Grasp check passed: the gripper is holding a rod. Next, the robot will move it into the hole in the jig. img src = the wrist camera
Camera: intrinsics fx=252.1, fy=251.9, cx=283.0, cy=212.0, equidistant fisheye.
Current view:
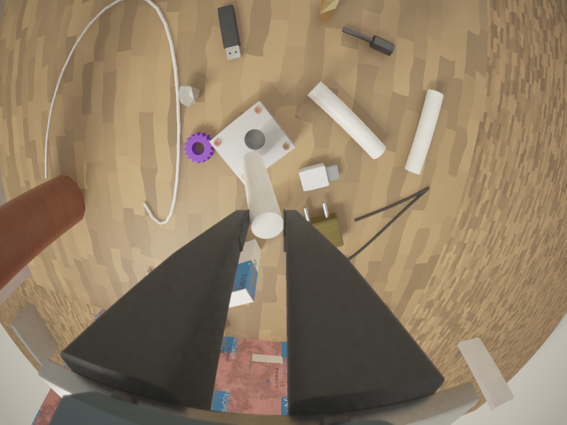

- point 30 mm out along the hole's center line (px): x=250, y=144
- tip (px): x=252, y=161
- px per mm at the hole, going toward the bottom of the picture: 1.2
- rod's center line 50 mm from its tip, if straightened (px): x=242, y=178

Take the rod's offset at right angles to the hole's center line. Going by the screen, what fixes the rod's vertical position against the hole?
Bring it higher
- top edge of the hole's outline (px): x=254, y=129
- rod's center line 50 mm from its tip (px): x=259, y=192
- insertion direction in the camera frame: [0.00, -0.40, 0.91]
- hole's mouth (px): x=254, y=139

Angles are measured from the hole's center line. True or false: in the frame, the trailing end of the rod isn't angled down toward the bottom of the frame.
False

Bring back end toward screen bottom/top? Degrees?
Toward screen top, 11°

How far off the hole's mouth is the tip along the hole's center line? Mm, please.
Can't tell exactly when looking along the axis: about 0 to 18 mm. A side view would settle it.
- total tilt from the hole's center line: 16 deg
